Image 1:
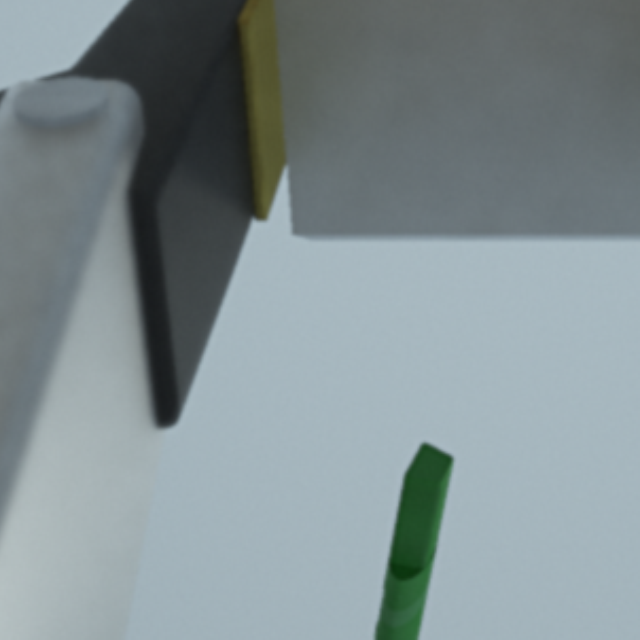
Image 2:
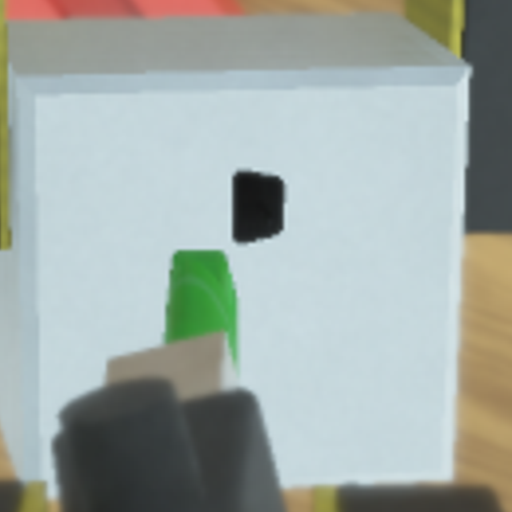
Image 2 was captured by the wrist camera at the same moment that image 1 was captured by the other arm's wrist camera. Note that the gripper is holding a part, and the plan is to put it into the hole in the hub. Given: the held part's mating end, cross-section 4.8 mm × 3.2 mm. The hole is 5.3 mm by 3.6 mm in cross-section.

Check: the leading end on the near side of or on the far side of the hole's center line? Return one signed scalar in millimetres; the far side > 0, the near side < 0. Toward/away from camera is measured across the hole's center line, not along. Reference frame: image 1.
-0.9

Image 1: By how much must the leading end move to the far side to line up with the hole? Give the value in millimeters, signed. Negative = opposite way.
0.9

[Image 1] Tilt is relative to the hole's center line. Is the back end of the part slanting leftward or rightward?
It slants leftward.

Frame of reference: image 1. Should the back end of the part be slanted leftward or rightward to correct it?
It should be slanted rightward.

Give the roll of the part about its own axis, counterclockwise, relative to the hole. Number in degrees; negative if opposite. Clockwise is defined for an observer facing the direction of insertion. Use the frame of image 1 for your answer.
15
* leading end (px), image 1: (430, 463)
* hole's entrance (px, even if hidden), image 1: (525, 185)
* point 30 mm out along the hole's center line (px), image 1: (527, 500)
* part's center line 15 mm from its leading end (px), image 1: (403, 602)
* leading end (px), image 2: (206, 283)
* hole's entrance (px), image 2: (258, 206)
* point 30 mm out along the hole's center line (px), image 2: (352, 323)
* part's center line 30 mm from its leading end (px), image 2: (195, 439)
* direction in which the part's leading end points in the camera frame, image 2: [0.02, -0.39, 0.92]
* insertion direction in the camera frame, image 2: [-0.17, -0.38, 0.91]
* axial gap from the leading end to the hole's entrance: 25.0 mm
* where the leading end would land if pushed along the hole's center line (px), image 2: (144, 190)
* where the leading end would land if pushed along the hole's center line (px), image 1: (420, 194)
